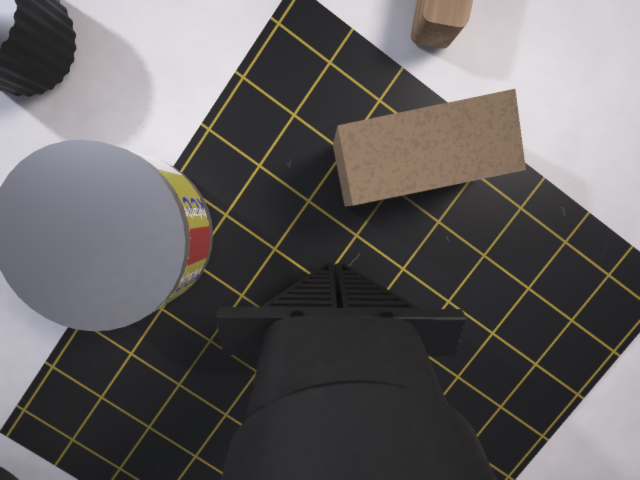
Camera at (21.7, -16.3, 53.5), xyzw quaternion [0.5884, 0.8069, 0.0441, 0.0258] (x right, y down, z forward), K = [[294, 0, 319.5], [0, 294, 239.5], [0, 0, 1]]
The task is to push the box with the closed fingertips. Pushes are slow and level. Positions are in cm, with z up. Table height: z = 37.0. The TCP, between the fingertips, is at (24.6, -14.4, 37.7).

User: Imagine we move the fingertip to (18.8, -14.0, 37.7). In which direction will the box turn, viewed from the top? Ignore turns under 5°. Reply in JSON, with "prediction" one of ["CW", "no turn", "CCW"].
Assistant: {"prediction": "CW"}

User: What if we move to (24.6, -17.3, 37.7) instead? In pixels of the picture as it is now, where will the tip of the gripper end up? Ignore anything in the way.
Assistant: (283, 254)
